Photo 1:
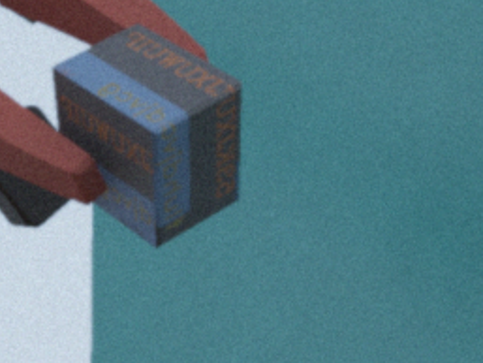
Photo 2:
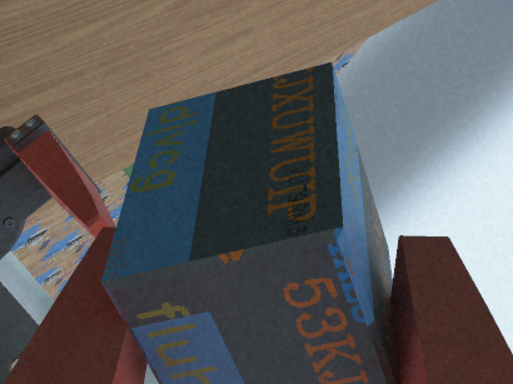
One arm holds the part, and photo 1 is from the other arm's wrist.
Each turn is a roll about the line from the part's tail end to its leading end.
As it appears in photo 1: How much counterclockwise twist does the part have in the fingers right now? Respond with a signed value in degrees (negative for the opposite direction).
-18
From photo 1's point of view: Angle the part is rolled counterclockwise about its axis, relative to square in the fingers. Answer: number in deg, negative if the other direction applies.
-18
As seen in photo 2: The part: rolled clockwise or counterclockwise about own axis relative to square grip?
Counterclockwise
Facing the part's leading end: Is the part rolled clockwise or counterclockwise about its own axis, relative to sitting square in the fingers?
Clockwise
